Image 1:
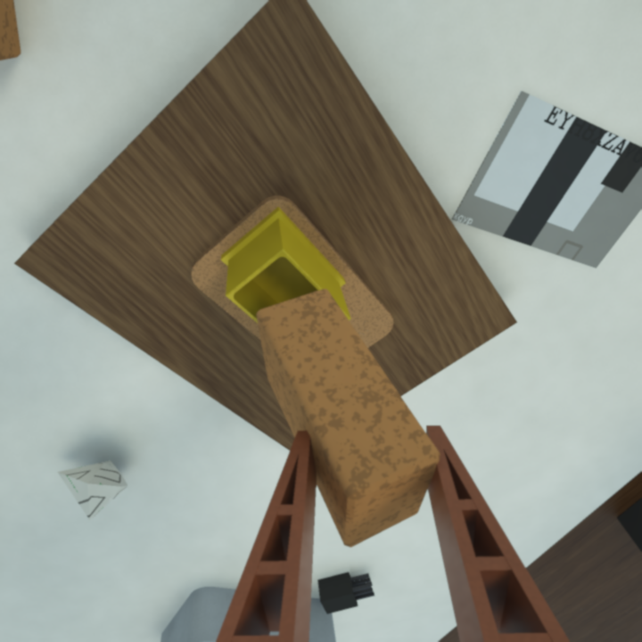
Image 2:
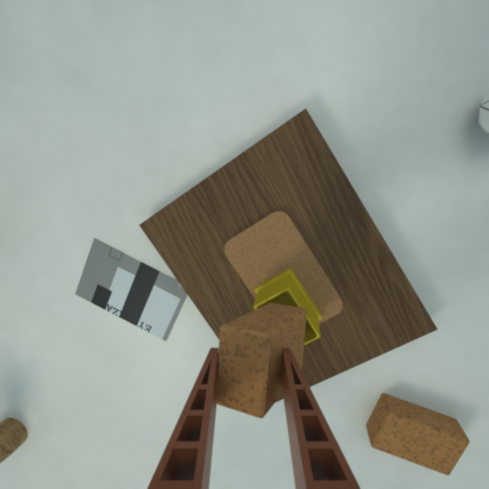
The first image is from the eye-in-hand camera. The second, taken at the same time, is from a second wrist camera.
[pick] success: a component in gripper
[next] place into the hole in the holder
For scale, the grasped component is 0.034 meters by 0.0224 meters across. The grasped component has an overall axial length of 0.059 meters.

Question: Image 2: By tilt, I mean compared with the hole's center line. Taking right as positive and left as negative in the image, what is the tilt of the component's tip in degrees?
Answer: 17°
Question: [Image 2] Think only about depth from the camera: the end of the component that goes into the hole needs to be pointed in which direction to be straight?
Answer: Toward the camera
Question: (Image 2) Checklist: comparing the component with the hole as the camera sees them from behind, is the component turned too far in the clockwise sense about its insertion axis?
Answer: Yes
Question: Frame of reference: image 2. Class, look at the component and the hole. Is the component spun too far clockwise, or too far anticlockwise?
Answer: clockwise
